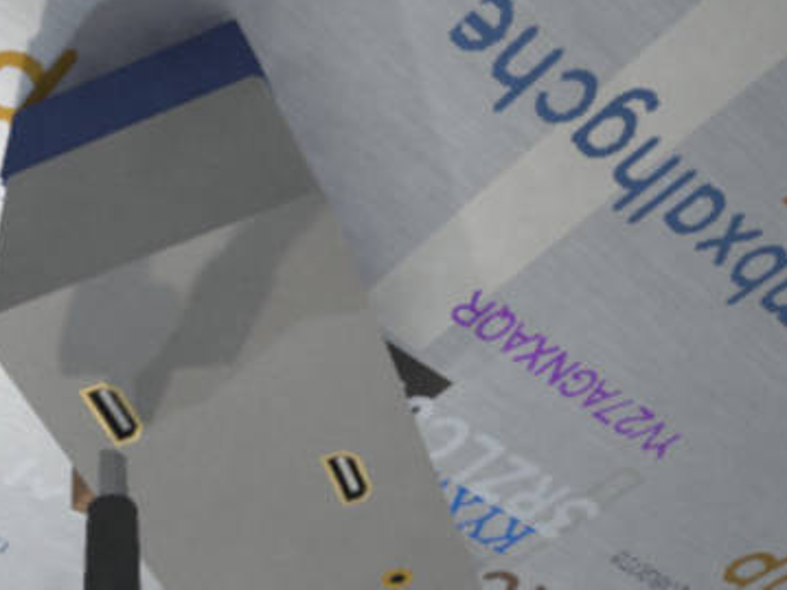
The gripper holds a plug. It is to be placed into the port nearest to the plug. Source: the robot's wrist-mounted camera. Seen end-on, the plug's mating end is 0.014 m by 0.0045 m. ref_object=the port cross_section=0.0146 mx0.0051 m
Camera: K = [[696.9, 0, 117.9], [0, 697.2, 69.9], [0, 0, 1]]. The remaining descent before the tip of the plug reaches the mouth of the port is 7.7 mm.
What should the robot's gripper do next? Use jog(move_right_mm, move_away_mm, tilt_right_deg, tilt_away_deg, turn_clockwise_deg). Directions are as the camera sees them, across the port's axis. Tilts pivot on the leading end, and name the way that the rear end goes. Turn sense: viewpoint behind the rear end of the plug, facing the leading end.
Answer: jog(0.5, -5.6, 2, -4, -22)
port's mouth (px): (114, 413)
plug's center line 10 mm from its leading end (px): (113, 531)
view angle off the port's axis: 51°
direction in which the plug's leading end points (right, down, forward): [0.00, -0.47, 0.88]
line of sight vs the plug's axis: 58°
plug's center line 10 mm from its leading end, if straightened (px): (116, 528)
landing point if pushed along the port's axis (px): (113, 434)
